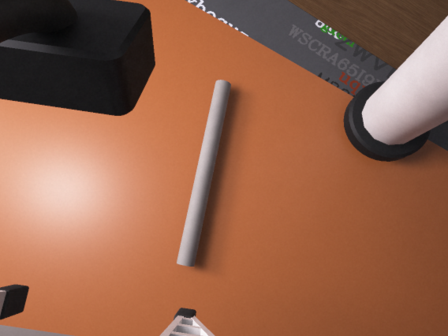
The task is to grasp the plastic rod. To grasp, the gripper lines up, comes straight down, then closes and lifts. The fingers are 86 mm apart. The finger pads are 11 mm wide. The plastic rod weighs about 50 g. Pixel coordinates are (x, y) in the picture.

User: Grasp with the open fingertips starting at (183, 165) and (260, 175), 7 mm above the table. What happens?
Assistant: It's held firmly, and lifts cleanly.
